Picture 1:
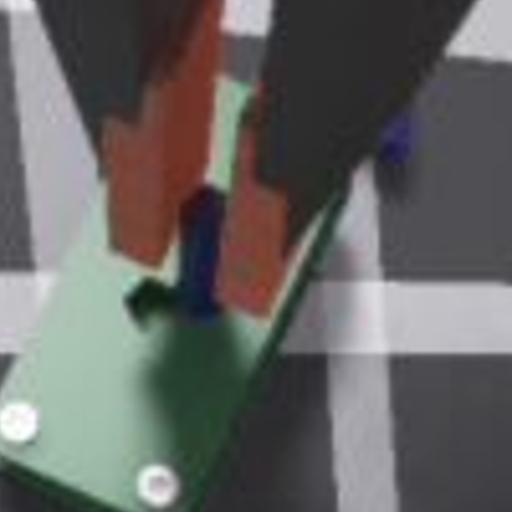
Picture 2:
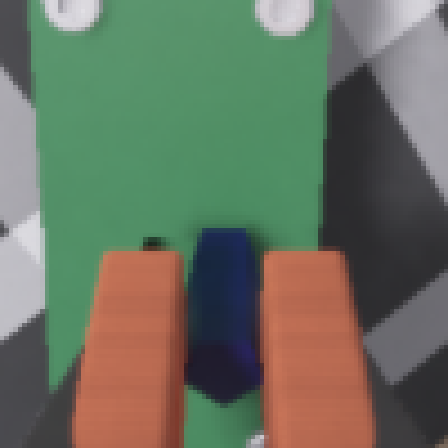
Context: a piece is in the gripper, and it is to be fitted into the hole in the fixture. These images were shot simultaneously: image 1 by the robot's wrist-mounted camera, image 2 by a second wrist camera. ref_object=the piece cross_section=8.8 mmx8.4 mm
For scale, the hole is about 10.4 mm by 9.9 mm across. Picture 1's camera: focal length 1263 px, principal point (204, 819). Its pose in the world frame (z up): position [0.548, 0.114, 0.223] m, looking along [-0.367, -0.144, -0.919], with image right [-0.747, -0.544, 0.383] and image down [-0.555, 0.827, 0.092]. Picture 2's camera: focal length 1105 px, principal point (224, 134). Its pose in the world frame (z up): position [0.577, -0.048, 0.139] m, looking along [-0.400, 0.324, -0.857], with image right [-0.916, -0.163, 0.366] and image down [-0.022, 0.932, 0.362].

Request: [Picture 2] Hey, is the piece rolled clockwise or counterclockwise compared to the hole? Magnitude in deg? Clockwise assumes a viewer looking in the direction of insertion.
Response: counterclockwise, 1°
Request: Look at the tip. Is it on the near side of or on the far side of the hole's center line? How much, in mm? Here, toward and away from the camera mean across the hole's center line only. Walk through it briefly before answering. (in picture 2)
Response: Picture 2: tip at (224, 253), hole at (169, 268)
Picture 1: tip at (202, 296), hole at (153, 304)
Let g be the gap along the axis, d the offset away from picture 2's camera, and s the offset to the right in picture 2
s ≈ 6.8 mm
In picture 2 it looks -2.8 mm out along the axis: 0.5 g + 0.87 d - 0.04 s = -2.8
In picture 1 it looks 1.3 mm out along the axis: 0.45 g - 0.77 d - 0.46 s = 1.3
Solving: g = 2.5 mm, d = -4.3 mm
So: near side, 4.3 mm
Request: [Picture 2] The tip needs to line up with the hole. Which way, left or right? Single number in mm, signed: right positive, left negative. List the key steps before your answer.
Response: Tip at (224, 253), hole at (169, 268)
Gap along the axis ≈ 2.4 mm
Pushed straight in, it lands at (224, 244)
Its miss has a component of 51.9 px right
Scale that way ≈ 7.59 px/mm
Offset = 51.9 / 7.59 = 6.8 mm
So: -6.8
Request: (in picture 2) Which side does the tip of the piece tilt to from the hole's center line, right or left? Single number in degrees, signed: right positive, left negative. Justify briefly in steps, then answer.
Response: Tip at (224, 253)
20 mm back along its center line: (224, 340)
If it were straight, that would be at (219, 339)
The difference has a component of 4.7 px right
At about 8.9 px/mm, that's 4.7 / 8.9 = 0.5 mm
Its rear end leans asin(0.5 / 20) = 1° that way, so its tip points left
So: -1
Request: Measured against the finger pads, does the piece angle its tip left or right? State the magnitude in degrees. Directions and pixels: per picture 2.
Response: 0°
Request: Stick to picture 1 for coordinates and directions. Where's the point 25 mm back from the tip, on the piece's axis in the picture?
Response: (210, 215)
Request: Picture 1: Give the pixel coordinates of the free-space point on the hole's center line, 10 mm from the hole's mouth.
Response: (153, 274)
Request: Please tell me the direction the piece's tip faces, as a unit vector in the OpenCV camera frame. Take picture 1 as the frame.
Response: [-0.05, 0.06, 1.00]
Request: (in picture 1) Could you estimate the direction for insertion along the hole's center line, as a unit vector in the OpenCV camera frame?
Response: [-0.03, 0.08, 1.00]
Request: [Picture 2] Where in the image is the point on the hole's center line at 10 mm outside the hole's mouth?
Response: (164, 308)
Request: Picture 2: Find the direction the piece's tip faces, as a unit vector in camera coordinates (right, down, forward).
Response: [0.00, -0.39, 0.92]
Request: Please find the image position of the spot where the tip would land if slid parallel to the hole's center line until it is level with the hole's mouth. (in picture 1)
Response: (201, 303)
